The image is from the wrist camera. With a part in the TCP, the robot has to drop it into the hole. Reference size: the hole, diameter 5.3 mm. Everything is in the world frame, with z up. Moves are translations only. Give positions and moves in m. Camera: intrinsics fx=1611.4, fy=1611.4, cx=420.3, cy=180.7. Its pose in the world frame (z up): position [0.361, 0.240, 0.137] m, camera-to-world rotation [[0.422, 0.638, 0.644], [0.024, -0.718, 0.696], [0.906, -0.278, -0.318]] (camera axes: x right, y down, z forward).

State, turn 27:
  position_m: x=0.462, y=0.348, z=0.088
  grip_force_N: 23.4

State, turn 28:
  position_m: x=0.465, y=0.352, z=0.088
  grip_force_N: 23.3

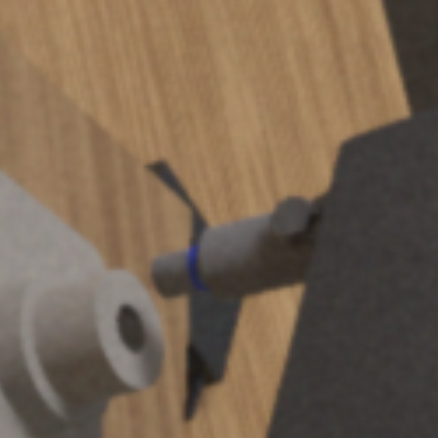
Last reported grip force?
23.3 N
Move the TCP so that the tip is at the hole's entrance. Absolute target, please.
x=0.468, y=0.349, z=0.083
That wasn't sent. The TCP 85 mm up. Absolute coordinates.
x=0.465, y=0.352, z=0.173
